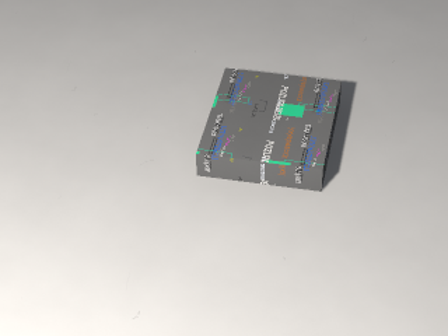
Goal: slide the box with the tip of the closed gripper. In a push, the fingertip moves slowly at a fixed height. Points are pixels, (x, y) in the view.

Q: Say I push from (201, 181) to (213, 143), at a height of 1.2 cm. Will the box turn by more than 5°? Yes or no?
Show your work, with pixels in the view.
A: In the view, it goes mostly up.
The center of mass is at (271, 126).
The push's line passes left of the center of mass.
Pushing up, left of the center of mass, turns it clockwise.
Answer: Yes
